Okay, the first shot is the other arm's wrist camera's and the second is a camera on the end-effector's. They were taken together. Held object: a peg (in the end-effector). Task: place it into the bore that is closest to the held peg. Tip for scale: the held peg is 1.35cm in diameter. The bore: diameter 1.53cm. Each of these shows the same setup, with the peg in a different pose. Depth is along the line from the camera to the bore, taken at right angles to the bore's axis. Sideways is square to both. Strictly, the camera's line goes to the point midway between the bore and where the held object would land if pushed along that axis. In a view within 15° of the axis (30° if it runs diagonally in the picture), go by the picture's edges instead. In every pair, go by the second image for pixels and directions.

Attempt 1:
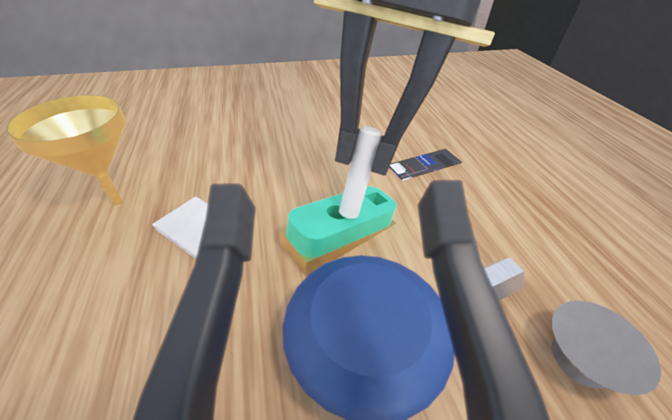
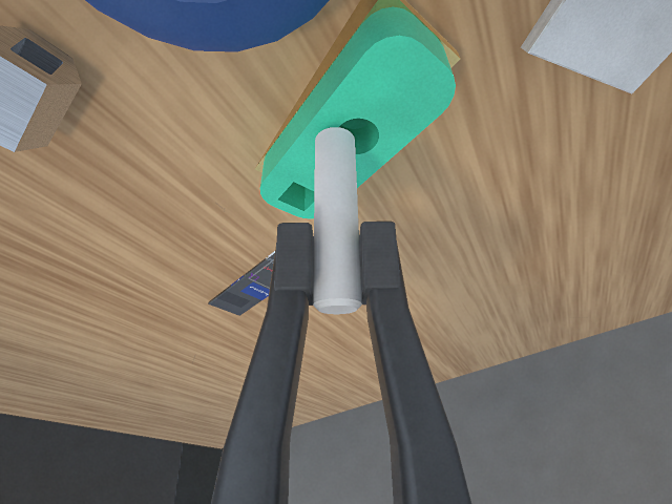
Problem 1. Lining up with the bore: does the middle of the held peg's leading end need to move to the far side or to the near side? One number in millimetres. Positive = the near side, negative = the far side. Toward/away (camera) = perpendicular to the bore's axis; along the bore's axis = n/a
-1.3

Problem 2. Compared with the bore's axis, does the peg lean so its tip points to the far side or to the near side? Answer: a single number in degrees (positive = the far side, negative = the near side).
-10

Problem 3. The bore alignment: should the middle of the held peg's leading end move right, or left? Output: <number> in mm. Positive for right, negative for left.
7.6

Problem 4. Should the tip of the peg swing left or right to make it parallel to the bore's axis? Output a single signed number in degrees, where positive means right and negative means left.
-1

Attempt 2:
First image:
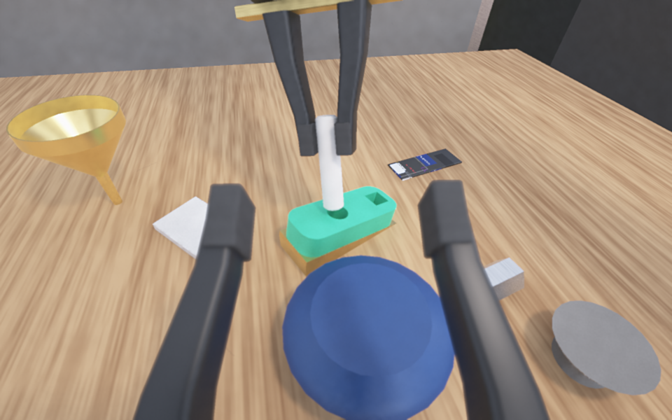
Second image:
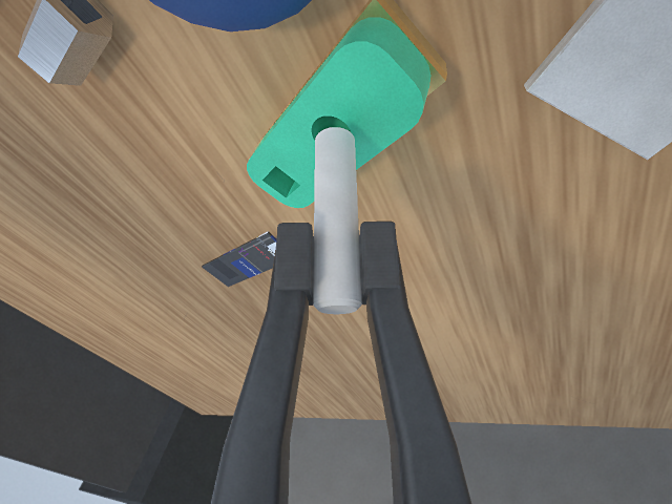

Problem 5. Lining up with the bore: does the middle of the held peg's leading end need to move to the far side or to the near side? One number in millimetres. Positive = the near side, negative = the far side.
-4.0

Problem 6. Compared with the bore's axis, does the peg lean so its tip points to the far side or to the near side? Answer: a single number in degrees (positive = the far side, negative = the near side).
-5

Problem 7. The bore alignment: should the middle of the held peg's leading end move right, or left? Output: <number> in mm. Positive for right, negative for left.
-1.5

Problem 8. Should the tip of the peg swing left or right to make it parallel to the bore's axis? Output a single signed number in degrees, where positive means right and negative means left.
21

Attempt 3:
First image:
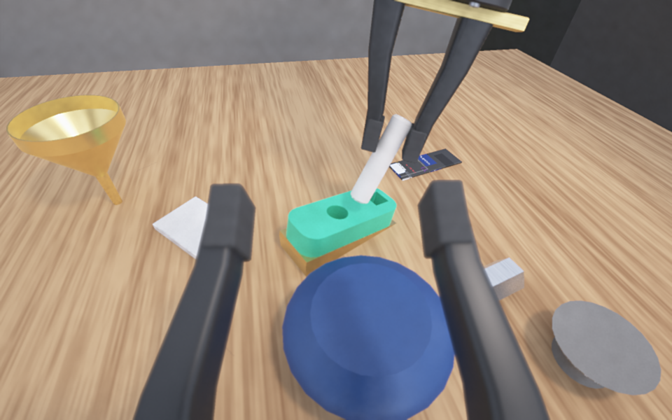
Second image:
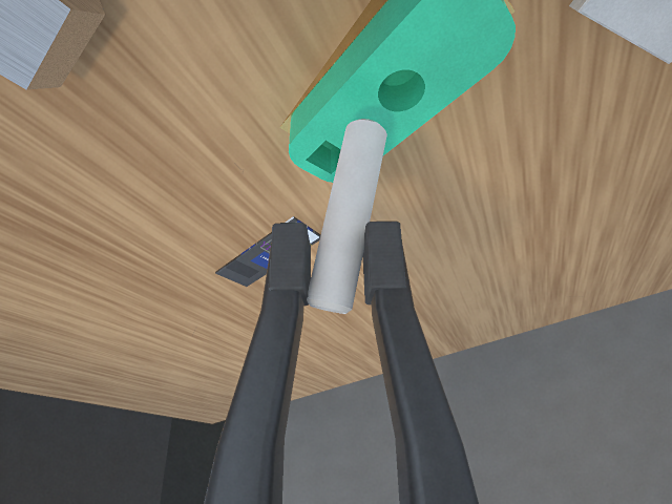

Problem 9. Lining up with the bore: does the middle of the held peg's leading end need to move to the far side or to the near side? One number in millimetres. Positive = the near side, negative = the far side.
2.7

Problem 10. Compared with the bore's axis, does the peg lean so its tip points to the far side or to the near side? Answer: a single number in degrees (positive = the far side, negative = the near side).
-12

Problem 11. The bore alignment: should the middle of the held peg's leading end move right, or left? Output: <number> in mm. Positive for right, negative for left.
12.5

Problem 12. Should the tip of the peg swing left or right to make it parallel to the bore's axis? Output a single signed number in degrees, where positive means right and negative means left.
-16
